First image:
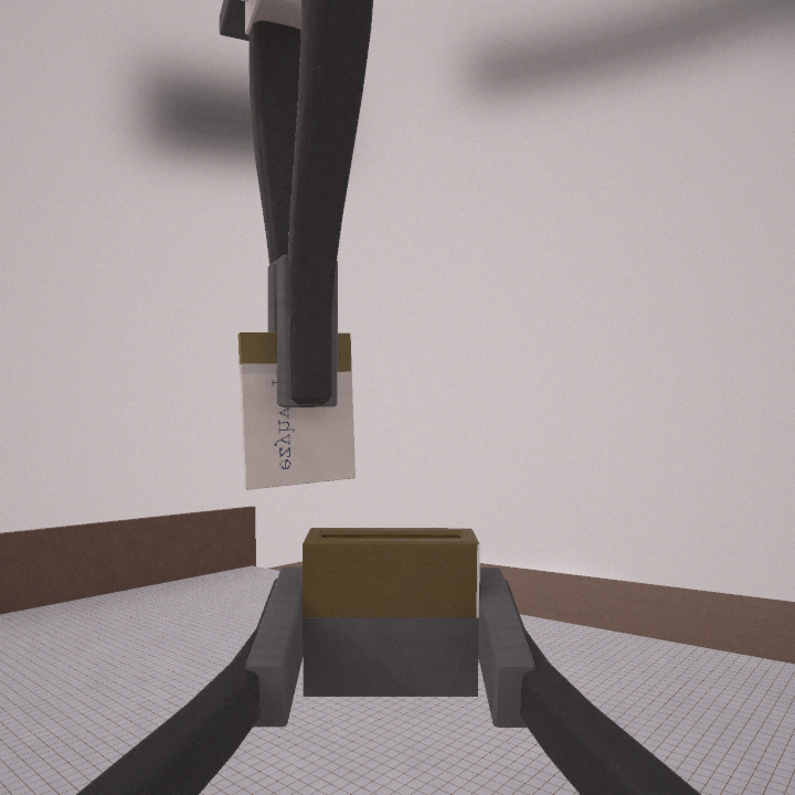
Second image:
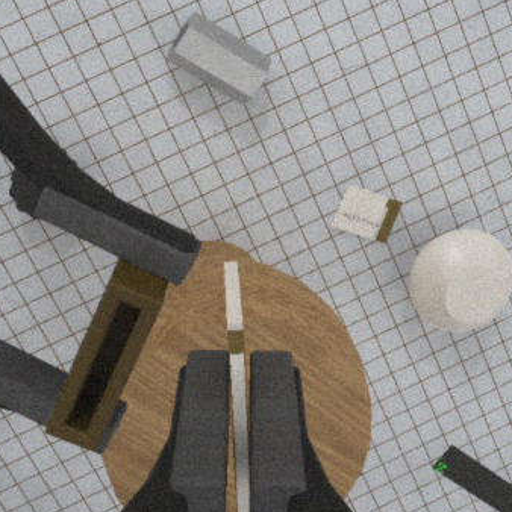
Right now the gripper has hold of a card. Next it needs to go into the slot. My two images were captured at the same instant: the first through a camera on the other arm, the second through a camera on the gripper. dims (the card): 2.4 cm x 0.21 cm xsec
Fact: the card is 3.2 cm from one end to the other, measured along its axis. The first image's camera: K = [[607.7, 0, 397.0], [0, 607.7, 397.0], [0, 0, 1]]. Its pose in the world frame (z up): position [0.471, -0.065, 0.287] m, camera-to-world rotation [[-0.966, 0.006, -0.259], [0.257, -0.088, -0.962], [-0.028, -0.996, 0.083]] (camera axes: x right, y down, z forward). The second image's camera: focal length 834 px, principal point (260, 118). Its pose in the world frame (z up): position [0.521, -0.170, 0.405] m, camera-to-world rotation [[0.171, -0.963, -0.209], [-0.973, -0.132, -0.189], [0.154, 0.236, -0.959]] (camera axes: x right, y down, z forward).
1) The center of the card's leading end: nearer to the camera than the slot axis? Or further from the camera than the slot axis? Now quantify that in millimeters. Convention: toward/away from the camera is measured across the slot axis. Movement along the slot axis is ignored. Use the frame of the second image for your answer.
Nearer, 14.9 mm
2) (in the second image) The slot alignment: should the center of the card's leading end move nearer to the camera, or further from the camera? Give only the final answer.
Further
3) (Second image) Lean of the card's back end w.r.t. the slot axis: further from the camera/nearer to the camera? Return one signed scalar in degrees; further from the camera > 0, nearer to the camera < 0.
-2
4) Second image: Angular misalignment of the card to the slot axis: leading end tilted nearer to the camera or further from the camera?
Further
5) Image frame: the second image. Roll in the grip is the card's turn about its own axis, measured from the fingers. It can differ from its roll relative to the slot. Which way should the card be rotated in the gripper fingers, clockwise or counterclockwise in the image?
Clockwise
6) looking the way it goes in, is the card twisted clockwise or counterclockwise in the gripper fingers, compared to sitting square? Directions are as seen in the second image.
counterclockwise
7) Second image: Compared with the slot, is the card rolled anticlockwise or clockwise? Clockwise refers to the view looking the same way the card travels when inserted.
Anticlockwise
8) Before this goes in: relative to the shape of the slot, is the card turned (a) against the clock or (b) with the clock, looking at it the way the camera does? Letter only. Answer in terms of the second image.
a
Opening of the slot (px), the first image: (391, 534)
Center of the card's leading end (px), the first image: (301, 483)
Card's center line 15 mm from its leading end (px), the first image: (299, 413)
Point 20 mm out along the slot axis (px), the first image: (392, 427)
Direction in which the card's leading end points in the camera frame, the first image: [0.03, 1.00, 0.02]
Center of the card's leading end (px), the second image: (233, 329)
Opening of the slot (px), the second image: (102, 370)
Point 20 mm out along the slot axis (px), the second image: (80, 437)
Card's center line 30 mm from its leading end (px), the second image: (240, 430)
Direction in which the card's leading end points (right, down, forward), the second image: [-0.06, -0.19, 0.98]
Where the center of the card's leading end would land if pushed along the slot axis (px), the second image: (234, 313)
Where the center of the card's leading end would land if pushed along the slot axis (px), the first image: (301, 512)
